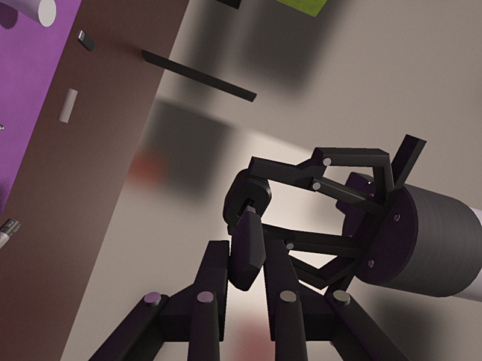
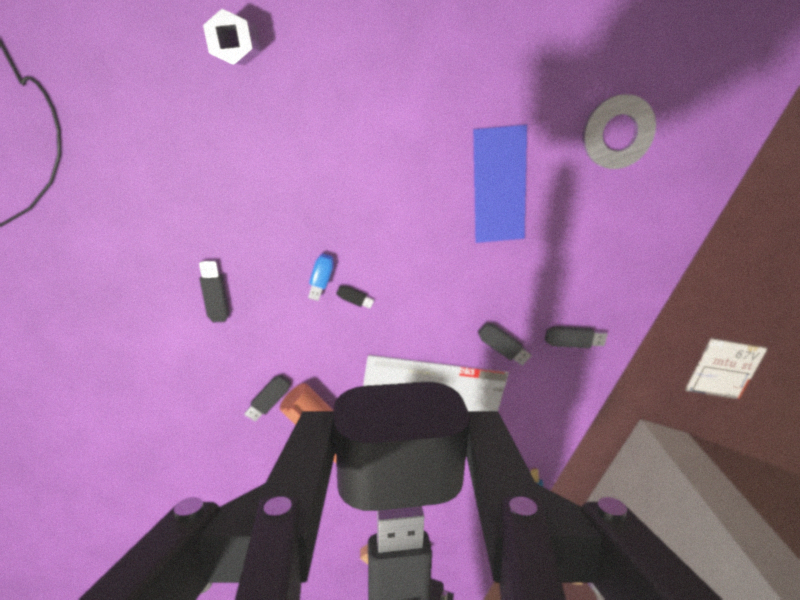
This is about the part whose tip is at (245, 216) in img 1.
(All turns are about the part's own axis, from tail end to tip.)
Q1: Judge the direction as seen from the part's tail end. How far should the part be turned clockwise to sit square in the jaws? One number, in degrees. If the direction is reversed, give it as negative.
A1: -27
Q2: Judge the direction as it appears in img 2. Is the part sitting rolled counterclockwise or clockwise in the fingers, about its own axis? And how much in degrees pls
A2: 27 degrees counterclockwise
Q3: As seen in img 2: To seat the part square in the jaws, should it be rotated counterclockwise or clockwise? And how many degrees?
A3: 27 degrees clockwise
